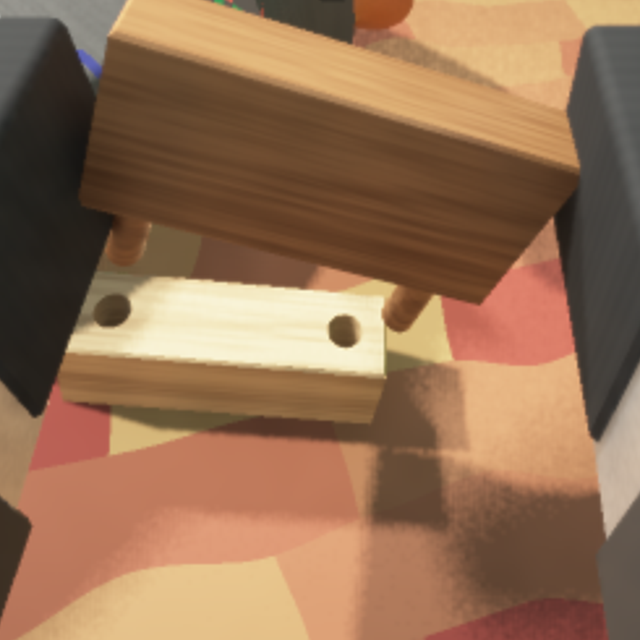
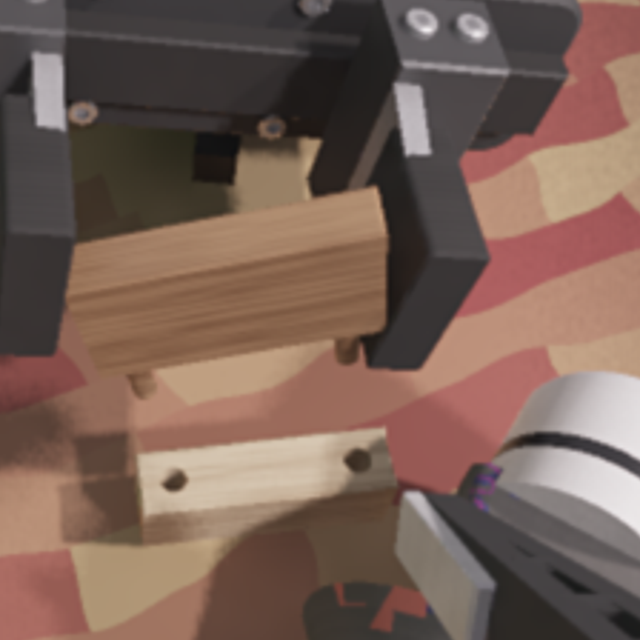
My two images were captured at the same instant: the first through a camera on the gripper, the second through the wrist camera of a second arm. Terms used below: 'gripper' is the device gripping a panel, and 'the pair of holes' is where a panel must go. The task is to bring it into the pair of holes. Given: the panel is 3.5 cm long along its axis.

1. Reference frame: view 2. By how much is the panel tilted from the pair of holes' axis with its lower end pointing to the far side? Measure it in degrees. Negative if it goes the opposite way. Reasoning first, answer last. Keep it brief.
Lower end at (245, 374)
30 mm back along its center line: (222, 264)
If it were straight, that would be at (263, 257)
The difference has a component of 10.5 px to the near side
At about 5.87 px/mm, that's 10.5 / 5.87 = 1.8 mm
Its rear end leans asin(1.8 / 30) = 3° that way, so its lower end points to the far side
=> 3

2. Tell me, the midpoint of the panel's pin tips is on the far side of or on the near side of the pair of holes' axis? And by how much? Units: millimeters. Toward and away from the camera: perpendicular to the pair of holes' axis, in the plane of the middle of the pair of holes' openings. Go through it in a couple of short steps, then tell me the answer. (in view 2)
View 2: lower end at (245, 374), pair of holes at (265, 469)
View 1: lower end at (264, 287), pair of holes at (230, 320)
Let g be the gap along the axis, d the offset away from view 2's camera, and s the offset to the right in view 2
s ≈ -6.4 mm
In view 2 it looks 14.5 mm out along the axis: 0.47 g + 0.88 d + 0.03 s = 14.5
In view 1 it looks 3.6 mm out along the axis: 0.49 g - 0.8 d + 0.35 s = 3.6
Solving: g = 20.9 mm, d = 5.5 mm
=> 5.5 mm to the far side

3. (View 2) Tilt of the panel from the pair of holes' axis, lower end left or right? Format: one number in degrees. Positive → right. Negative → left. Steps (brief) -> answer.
Lower end at (245, 374)
30 mm back along its center line: (222, 264)
If it were straight, that would be at (263, 257)
The difference has a component of 39.0 px left
At about 7.26 px/mm, that's 39.0 / 7.26 = 5.4 mm
Its rear end leans asin(5.4 / 30) = 10° that way, so its lower end points right
=> 10

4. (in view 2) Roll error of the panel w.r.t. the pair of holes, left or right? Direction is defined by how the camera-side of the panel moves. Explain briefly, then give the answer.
Across its lower end, its midline runs from (134, 392) to (359, 354)
Matched to the pair of holes, that would run from (134, 396) to (359, 350)
So it's rolled about 2° left
=> Left
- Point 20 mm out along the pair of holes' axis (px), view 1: (237, 235)
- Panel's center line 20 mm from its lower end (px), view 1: (314, 181)
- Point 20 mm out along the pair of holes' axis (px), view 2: (278, 413)
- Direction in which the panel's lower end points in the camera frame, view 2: [0.21, 0.40, 0.89]
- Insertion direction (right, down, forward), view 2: [0.02, 0.43, 0.90]
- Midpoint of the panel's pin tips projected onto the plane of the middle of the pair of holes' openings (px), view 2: (235, 436)
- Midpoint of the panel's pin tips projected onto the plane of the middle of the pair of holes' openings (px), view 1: (253, 375)
